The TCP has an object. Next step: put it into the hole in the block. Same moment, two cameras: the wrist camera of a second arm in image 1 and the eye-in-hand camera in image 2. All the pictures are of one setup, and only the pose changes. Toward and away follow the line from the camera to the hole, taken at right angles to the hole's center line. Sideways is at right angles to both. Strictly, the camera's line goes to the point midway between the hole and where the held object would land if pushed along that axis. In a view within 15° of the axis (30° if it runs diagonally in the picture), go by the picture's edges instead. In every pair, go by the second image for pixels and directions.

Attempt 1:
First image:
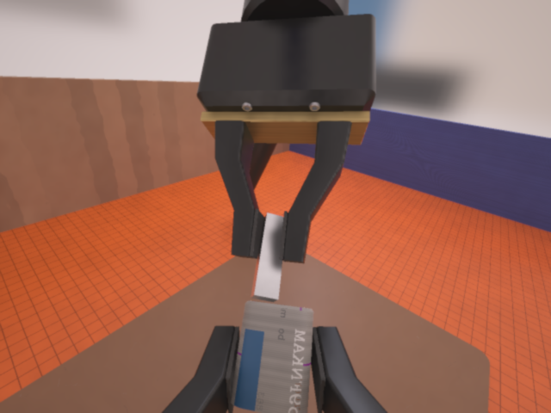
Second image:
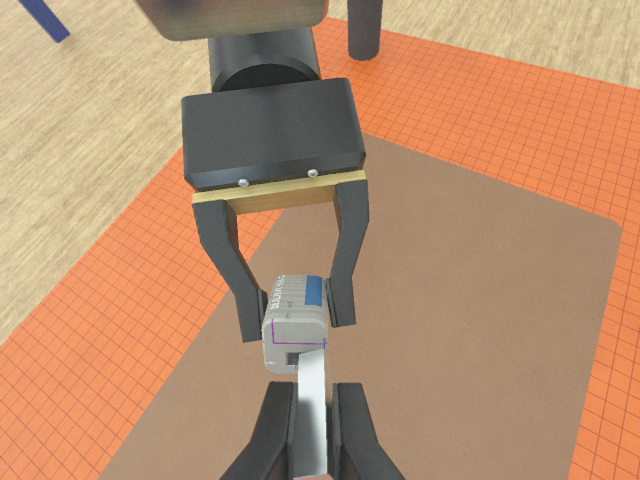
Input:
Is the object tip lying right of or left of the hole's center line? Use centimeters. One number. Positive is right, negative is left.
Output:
0.59

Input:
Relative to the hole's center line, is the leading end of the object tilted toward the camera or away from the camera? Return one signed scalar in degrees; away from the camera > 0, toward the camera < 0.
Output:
-10

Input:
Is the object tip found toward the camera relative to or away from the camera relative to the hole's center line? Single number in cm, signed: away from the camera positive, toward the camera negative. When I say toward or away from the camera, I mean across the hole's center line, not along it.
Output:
-0.45

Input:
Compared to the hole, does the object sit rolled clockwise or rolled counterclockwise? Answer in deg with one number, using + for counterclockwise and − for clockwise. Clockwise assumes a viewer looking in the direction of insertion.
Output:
23
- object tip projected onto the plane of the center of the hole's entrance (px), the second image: x=314, y=352

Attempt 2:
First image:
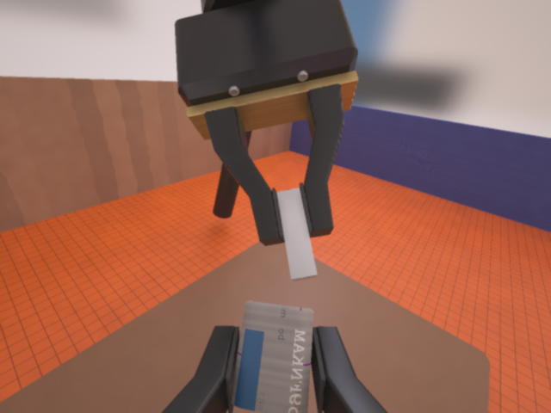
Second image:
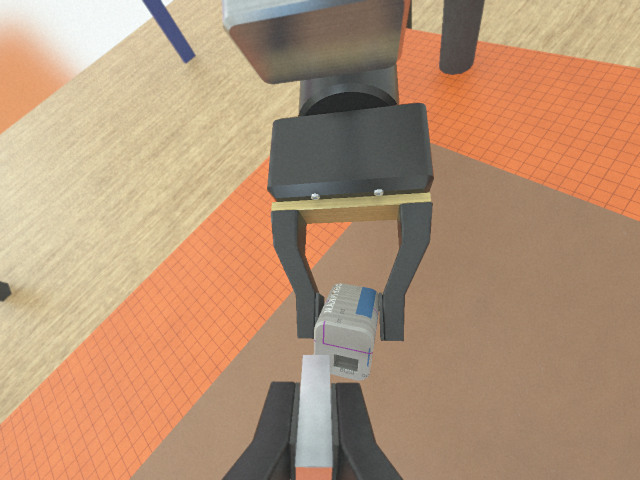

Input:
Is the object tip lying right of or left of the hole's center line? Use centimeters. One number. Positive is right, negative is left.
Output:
-1.28

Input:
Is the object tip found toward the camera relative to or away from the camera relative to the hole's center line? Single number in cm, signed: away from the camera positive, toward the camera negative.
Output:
-0.80

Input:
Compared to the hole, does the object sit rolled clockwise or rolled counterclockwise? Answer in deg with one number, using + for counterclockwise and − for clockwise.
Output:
0
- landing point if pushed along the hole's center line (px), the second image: x=323, y=341

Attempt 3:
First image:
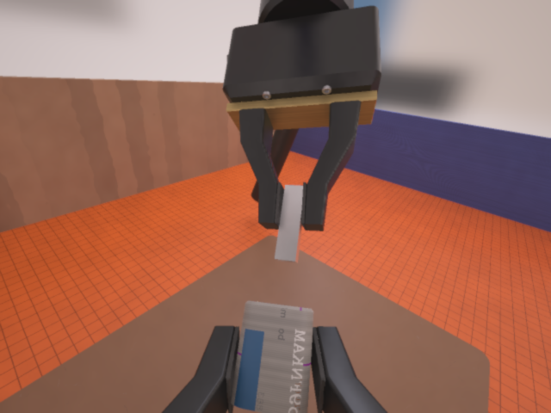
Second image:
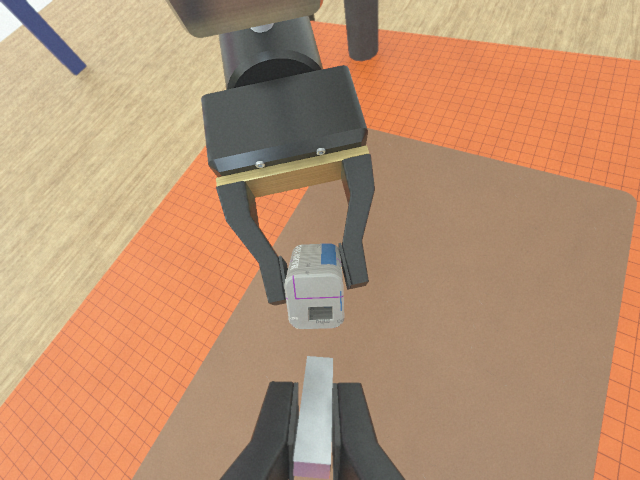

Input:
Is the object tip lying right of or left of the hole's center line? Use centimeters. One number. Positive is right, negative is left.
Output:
0.03

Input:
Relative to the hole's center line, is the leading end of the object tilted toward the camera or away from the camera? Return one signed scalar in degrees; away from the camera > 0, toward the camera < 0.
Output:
3

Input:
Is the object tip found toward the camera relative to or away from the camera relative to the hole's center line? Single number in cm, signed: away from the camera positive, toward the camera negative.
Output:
0.92

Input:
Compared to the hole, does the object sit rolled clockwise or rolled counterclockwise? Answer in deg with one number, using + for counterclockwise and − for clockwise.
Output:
-6
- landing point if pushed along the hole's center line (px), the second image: x=320, y=329

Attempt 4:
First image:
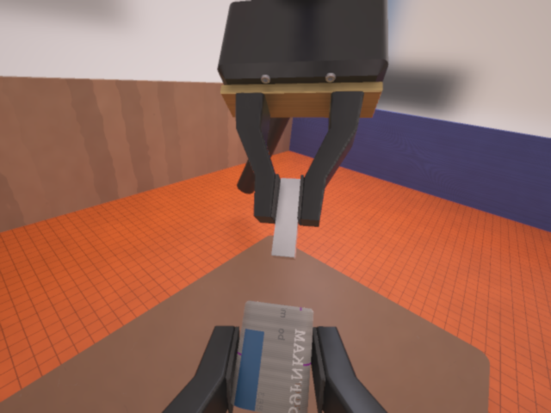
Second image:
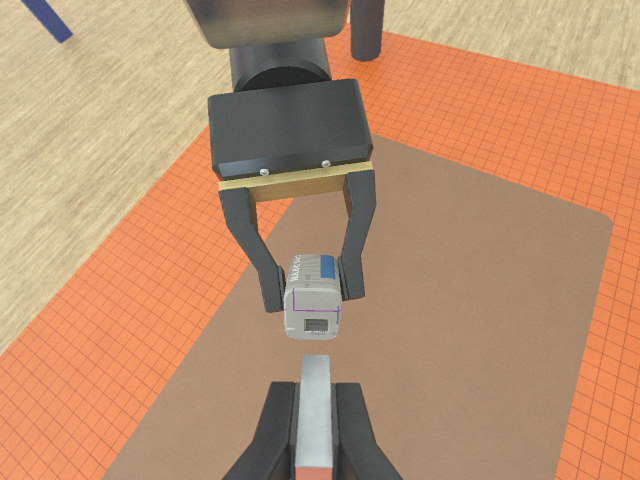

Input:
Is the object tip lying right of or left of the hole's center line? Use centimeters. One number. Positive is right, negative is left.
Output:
0.00

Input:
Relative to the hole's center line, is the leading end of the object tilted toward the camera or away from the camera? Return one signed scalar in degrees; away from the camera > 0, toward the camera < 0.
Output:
0

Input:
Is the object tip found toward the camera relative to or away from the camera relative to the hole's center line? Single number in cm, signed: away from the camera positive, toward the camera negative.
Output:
0.00

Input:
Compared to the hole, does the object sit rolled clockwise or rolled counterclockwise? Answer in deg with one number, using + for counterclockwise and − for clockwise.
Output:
0
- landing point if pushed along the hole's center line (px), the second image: x=316, y=325

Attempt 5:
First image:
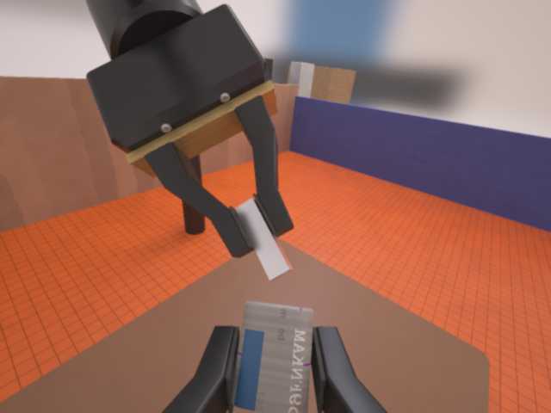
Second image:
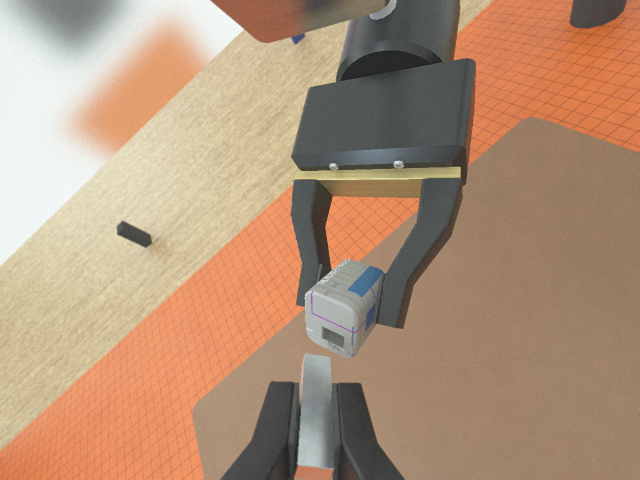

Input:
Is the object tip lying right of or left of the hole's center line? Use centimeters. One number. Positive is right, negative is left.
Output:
0.08

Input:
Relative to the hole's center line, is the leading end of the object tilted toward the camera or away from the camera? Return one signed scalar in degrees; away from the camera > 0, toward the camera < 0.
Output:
19

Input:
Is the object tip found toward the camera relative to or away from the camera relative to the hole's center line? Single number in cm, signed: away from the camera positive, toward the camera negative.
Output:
0.15

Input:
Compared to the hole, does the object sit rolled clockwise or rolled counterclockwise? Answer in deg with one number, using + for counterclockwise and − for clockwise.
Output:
-12
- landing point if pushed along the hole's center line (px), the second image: x=332, y=340

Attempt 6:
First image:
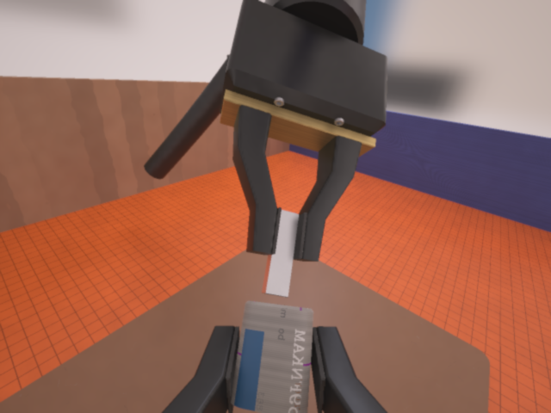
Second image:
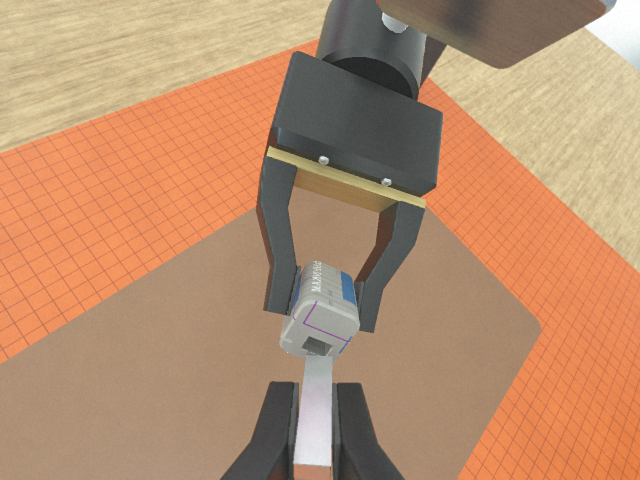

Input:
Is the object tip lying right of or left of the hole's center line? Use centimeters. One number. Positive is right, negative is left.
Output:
0.11

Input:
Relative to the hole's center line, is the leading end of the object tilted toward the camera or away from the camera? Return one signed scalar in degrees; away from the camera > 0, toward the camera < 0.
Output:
1

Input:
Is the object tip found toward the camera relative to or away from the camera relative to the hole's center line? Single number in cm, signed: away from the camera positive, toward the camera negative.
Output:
0.40

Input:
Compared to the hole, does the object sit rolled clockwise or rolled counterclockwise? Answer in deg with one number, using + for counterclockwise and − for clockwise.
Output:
26
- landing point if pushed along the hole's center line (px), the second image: x=319, y=354
